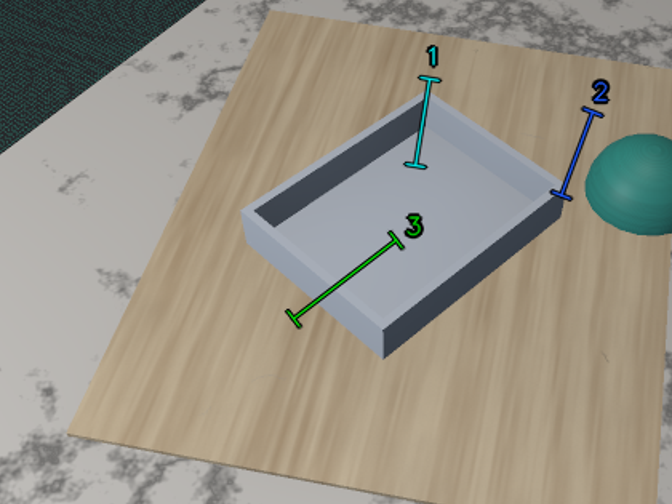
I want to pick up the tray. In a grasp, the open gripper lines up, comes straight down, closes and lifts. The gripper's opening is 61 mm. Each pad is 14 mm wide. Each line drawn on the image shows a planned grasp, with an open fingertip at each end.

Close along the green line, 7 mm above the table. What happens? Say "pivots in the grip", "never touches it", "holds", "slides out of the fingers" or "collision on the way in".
holds
